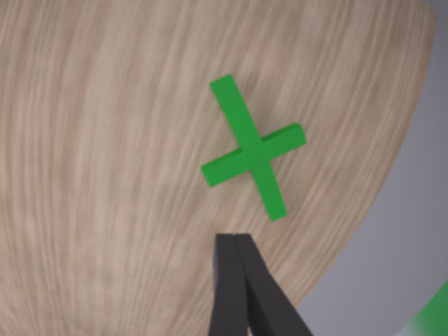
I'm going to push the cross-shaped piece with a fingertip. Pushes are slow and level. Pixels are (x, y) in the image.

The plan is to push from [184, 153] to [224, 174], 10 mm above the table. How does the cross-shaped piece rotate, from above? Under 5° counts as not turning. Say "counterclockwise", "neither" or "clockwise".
counterclockwise

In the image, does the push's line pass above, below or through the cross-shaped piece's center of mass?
Below it

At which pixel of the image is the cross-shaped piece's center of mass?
[254, 153]

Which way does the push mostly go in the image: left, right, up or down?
right
